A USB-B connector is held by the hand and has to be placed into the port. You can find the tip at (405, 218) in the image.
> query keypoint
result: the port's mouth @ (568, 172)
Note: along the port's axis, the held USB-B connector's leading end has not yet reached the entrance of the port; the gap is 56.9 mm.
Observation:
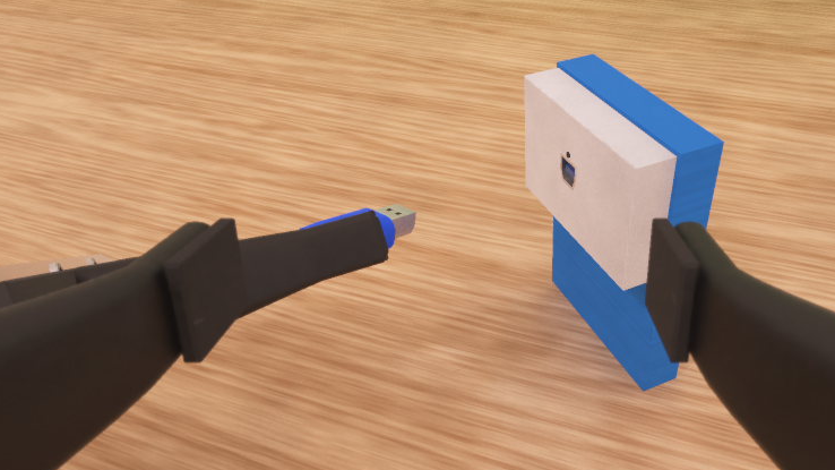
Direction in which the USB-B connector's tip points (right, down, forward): [0.55, -0.30, 0.78]
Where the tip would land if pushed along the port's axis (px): (569, 172)
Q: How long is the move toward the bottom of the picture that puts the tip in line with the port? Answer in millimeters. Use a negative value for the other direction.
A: 0
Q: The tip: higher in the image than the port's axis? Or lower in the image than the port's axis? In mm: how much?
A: 0 mm
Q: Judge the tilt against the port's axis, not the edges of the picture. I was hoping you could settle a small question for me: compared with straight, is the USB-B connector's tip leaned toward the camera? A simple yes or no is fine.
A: No
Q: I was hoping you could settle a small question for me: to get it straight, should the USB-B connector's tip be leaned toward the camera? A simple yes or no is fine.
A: Yes
